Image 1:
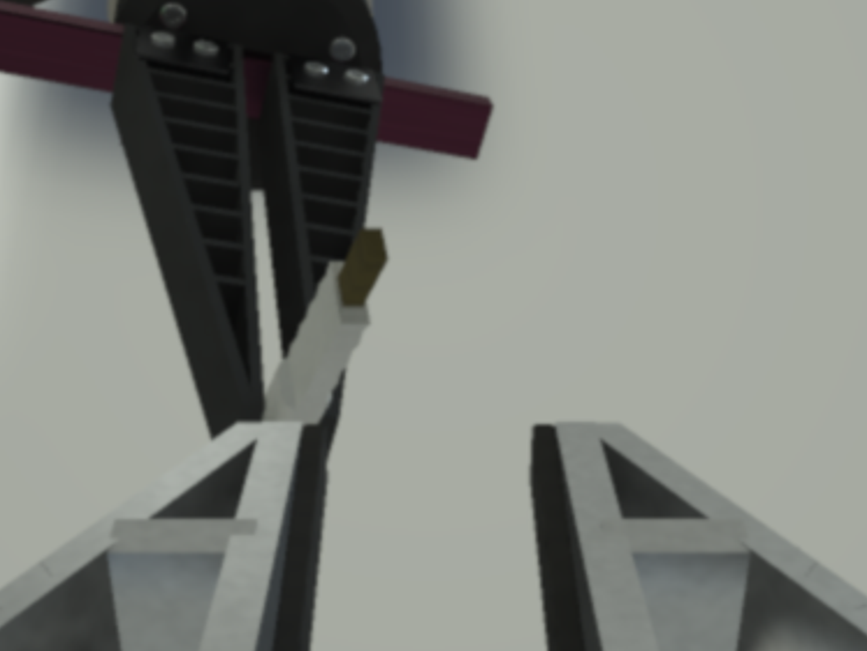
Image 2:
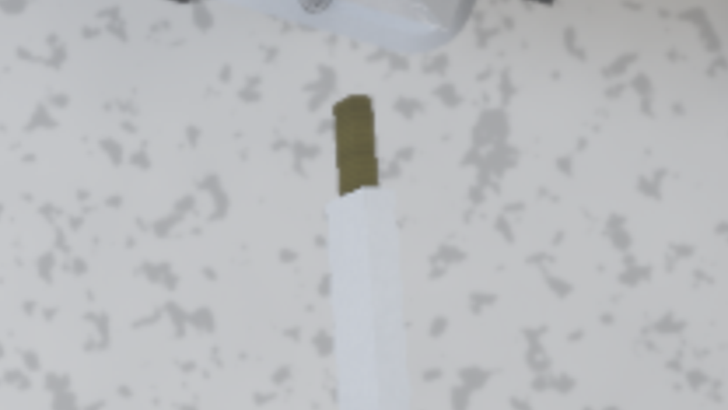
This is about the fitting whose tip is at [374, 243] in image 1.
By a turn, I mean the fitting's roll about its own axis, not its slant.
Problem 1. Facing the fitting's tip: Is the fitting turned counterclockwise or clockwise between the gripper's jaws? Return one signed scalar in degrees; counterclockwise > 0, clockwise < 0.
+11.2

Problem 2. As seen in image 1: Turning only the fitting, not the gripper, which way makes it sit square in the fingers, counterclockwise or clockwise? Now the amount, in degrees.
11.2° clockwise

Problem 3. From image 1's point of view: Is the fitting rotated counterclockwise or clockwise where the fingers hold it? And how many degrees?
11.2° counterclockwise

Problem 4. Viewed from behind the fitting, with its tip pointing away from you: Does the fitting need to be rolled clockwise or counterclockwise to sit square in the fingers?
counterclockwise
